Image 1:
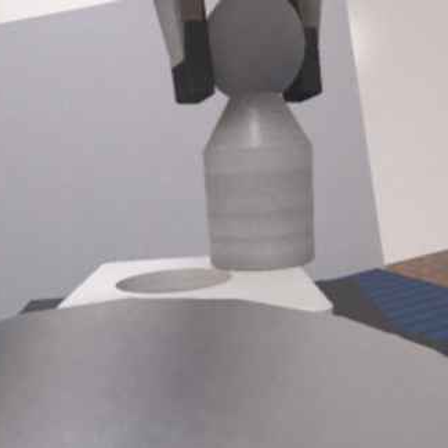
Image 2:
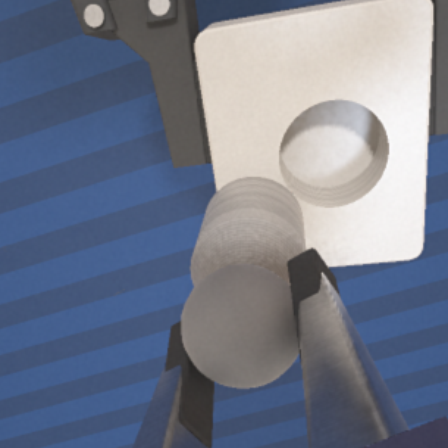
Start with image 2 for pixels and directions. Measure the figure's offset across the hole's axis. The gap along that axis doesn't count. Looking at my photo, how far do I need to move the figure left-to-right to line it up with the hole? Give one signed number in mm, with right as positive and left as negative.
+19.7 mm
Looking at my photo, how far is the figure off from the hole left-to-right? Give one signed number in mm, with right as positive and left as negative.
-19.7 mm
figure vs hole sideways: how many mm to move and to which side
19.7 mm, right
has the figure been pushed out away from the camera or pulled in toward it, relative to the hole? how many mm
pushed out away from the camera, 15.4 mm
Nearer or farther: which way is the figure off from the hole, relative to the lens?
Farther
